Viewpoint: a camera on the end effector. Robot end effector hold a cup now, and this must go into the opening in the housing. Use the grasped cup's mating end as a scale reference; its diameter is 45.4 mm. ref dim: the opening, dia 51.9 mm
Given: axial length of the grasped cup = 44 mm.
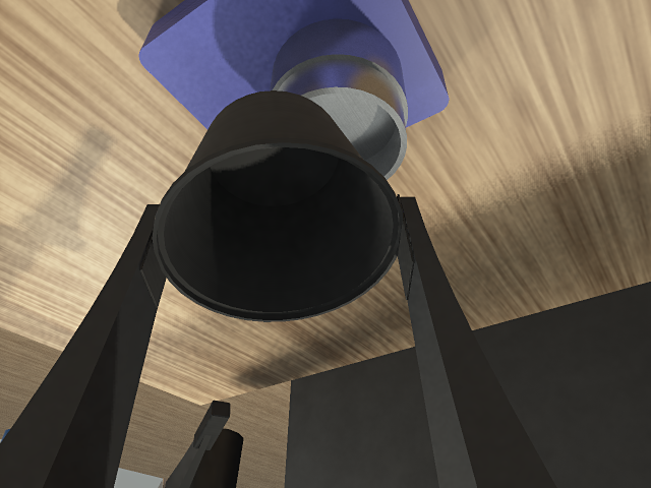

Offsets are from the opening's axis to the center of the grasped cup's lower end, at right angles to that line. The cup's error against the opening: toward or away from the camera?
Toward

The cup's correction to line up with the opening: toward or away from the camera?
Away

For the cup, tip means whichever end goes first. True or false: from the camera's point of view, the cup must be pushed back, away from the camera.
True

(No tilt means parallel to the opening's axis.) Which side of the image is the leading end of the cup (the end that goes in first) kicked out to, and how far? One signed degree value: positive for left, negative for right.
7.6°

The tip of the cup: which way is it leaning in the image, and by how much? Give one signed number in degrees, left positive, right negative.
7.6°

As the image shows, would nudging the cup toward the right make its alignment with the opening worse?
No

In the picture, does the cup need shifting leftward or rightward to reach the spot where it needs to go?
It needs shifting rightward.

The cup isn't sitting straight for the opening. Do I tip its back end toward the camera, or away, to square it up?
Away

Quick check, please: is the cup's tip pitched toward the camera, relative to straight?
No

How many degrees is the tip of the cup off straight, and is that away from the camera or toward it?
7.3°, away from the camera
